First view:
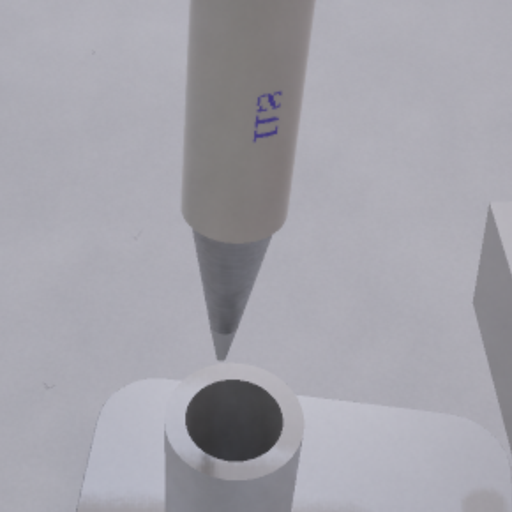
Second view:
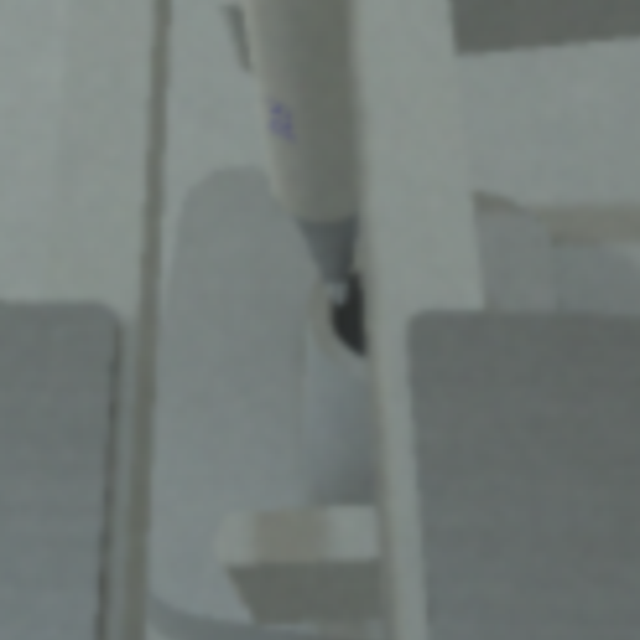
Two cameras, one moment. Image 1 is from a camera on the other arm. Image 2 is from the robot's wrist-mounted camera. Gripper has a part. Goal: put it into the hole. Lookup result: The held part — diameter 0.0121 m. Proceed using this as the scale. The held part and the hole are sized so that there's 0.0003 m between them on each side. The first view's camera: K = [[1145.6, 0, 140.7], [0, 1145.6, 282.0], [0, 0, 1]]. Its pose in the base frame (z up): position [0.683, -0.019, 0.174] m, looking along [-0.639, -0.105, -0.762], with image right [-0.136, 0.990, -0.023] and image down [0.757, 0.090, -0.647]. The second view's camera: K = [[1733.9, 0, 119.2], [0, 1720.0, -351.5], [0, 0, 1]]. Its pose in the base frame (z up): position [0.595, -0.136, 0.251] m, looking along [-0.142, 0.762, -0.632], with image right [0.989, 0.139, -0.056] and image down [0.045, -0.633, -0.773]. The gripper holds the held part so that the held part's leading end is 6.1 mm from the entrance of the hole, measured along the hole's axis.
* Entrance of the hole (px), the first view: [234, 419]
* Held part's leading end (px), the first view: [221, 357]
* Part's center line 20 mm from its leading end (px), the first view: [231, 242]
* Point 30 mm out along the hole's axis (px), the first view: [244, 266]
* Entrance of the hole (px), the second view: [380, 313]
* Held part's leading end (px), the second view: [339, 300]
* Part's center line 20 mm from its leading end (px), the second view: [327, 203]
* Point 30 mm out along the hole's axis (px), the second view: [391, 173]
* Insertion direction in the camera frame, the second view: [0.06, 0.77, 0.63]
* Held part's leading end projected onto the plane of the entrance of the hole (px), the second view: [338, 327]
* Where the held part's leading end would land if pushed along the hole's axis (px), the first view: [219, 385]

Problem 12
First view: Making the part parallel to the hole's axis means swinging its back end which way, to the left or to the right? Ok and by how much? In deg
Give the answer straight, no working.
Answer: 1° left

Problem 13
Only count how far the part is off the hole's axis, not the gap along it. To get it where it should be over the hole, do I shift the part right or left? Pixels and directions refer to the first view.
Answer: right

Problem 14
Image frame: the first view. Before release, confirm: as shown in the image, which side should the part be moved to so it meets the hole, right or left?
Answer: Right

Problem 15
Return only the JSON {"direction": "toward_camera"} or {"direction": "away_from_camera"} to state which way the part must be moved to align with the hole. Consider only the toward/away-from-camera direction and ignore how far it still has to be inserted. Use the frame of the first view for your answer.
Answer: {"direction": "toward_camera"}

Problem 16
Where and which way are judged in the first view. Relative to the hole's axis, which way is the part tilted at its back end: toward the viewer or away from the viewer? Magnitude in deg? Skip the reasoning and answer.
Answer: 5° away

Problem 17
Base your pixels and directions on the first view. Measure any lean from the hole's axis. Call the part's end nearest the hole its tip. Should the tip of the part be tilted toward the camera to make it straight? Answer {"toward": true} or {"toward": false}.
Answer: {"toward": false}
